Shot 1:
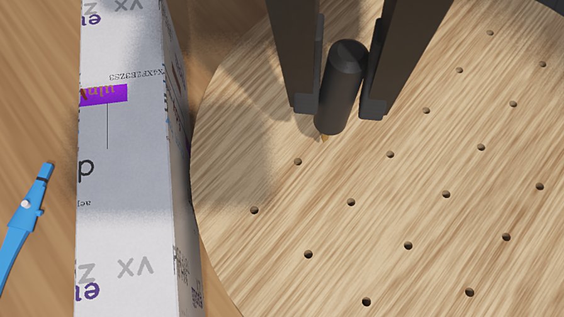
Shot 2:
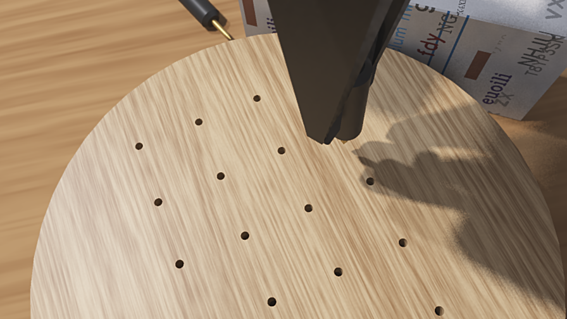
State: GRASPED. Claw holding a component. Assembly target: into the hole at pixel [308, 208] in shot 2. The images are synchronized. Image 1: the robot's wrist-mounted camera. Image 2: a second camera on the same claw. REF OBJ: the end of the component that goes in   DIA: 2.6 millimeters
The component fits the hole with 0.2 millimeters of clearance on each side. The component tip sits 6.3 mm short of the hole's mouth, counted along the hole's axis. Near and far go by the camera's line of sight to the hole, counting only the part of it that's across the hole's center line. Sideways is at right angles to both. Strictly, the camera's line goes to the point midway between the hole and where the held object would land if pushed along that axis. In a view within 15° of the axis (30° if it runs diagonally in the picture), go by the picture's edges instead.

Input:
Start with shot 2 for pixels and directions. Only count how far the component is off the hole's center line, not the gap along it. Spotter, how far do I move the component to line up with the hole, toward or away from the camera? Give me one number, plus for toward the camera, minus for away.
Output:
+22.2 mm

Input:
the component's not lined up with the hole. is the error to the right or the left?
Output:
to the right

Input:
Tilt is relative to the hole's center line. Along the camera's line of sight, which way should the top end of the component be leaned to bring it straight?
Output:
Away from the camera

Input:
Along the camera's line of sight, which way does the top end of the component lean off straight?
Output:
Toward the camera
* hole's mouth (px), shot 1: [390, 154]
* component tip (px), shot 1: [323, 142]
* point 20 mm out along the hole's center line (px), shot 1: [403, 128]
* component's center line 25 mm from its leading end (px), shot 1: [334, 106]
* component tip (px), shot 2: [343, 143]
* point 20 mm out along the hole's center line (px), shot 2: [307, 189]
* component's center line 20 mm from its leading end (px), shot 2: [346, 119]
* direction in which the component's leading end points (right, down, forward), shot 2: [0.08, 0.34, 0.94]
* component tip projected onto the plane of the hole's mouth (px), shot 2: [342, 150]
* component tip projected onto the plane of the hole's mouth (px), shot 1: [321, 149]
